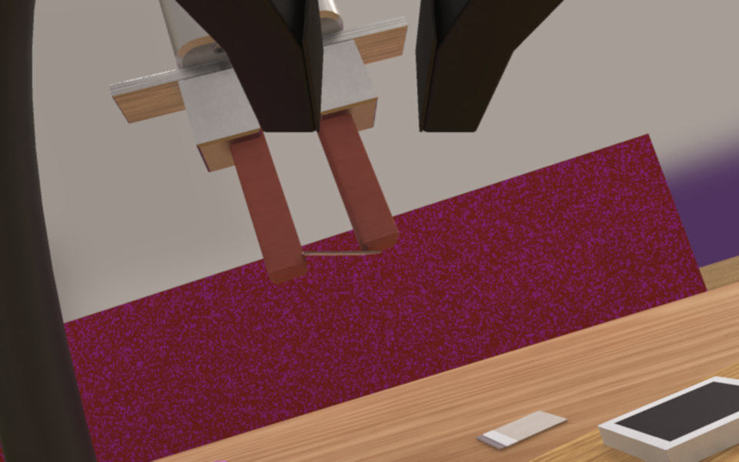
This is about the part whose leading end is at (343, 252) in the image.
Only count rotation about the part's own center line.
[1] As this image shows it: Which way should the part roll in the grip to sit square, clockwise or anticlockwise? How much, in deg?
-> anticlockwise, 17°
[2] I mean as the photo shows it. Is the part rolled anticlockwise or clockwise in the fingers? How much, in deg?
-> clockwise, 17°
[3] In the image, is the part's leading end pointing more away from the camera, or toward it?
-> toward
